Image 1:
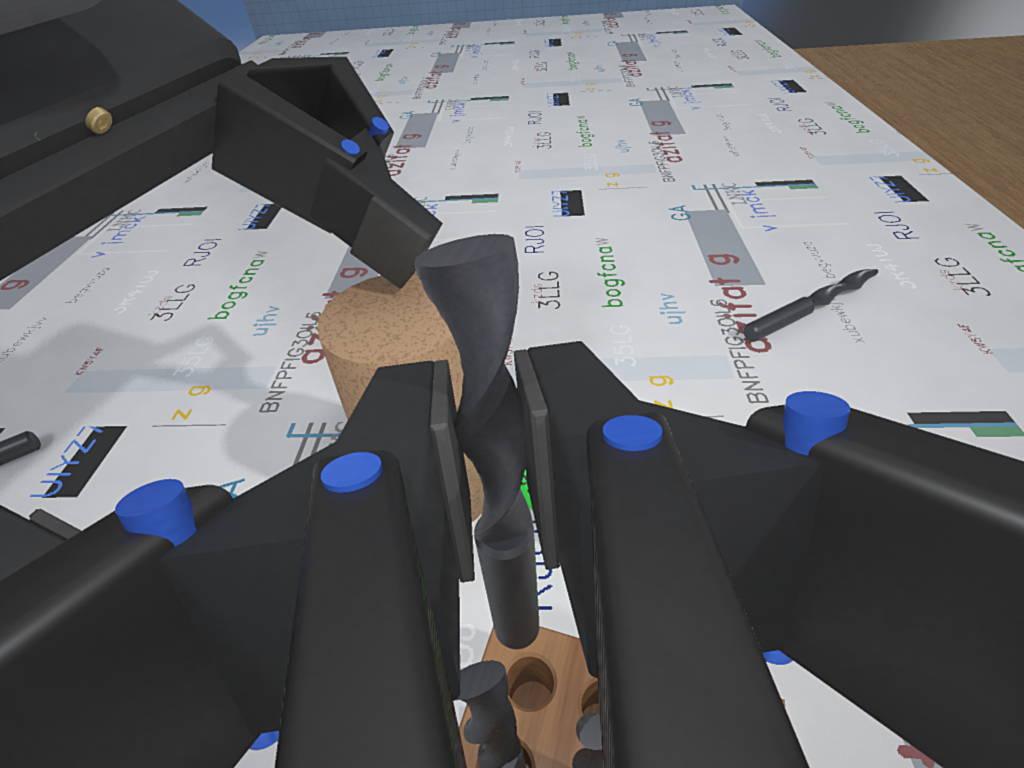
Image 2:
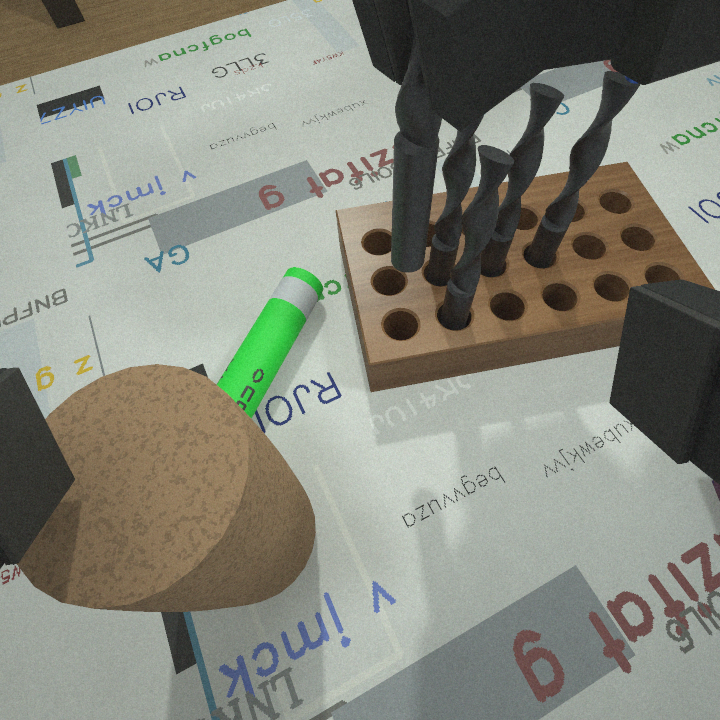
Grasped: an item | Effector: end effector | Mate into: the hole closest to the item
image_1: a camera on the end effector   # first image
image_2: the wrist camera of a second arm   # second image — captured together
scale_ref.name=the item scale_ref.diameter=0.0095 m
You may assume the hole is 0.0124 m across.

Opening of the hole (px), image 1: [529, 680]
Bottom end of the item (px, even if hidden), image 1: [517, 627]
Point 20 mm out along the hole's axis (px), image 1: [526, 653]
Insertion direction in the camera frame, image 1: [0.06, 0.70, 0.71]
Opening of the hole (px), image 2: [400, 324]
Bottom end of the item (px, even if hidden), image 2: [407, 261]
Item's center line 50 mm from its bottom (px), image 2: [420, 87]
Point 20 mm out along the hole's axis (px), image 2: [403, 290]
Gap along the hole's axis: 35.5 mm
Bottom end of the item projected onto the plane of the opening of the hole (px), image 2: [402, 327]
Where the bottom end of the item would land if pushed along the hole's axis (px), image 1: [524, 680]
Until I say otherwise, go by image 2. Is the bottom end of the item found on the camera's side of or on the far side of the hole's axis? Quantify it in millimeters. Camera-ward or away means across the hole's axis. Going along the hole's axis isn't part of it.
Camera's side, 1.2 mm
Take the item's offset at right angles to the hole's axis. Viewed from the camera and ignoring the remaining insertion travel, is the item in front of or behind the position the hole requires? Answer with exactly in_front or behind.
in_front
